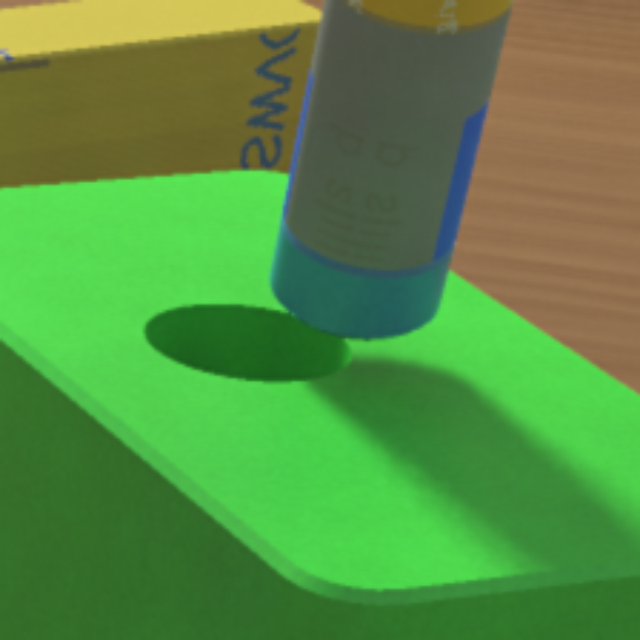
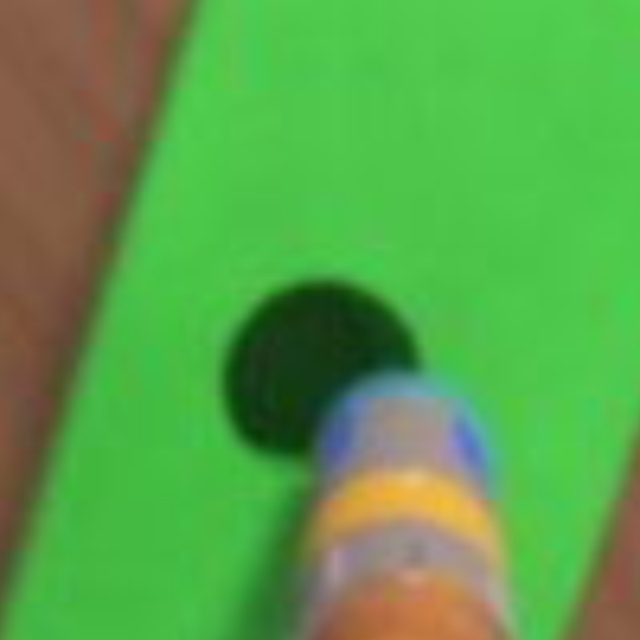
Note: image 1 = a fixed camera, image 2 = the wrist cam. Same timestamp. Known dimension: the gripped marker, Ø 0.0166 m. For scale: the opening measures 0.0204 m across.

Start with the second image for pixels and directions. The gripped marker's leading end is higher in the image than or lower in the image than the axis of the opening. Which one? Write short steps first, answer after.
Leading end at [399, 454], opening at [323, 383]
Gap along the axis ≈ 5.6 mm
Pushed straight in, it lands at [390, 448]
Its miss has a component of 66.8 px toward the bottom of the picture
Scale that way ≈ 10.08 px/mm
Offset = 66.8 / 10.08 = 6.6 mm
Answer: Lower

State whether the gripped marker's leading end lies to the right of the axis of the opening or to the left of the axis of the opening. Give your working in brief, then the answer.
Leading end at [399, 454], opening at [323, 383]
Gap along the axis ≈ 5.6 mm
Pushed straight in, it lands at [390, 448]
Its miss has a component of 66.8 px to the right
Scale that way ≈ 9.91 px/mm
Offset = 66.8 / 9.91 = 6.7 mm
Answer: Right

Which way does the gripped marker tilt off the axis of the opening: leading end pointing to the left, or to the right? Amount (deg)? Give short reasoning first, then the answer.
Leading end at [399, 454]
30 mm back along its center line: [400, 551]
If it were straight, that would be at [459, 492]
The difference has a component of 57.3 px to the left
At about 11.73 px/mm, that's 57.3 / 11.73 = 4.9 mm
Its back end leans asin(4.9 / 30) = 9° that way, so its leading end points to the right
Answer: 9° right

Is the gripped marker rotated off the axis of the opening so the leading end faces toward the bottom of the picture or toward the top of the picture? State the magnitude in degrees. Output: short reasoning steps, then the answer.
Leading end at [399, 454]
30 mm back along its center line: [400, 551]
If it were straight, that would be at [459, 492]
The difference has a component of 59.7 px toward the bottom of the picture
At about 11.85 px/mm, that's 59.7 / 11.85 = 5.0 mm
Its back end leans asin(5.0 / 30) = 10° that way, so its leading end points toward the top of the picture
Answer: 10° up
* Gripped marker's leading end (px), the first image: [353, 296]
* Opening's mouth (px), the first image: [247, 342]
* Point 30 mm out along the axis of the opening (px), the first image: [294, 45]
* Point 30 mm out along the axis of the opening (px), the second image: [369, 408]
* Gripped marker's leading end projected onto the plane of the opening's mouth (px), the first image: [344, 350]

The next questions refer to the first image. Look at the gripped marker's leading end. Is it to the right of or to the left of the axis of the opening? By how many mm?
9.4 mm right

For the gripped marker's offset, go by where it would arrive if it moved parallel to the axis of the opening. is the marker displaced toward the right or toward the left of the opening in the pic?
toward the right
